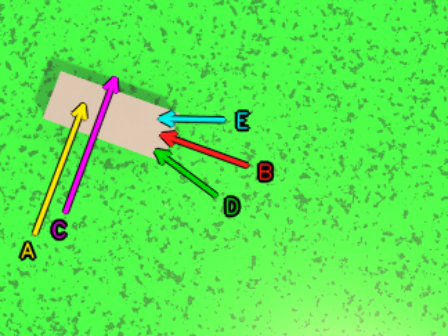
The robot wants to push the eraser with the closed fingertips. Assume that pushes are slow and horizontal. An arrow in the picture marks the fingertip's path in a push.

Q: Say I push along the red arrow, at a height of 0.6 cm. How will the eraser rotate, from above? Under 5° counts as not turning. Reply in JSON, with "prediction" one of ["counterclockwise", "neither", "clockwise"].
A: {"prediction": "neither"}
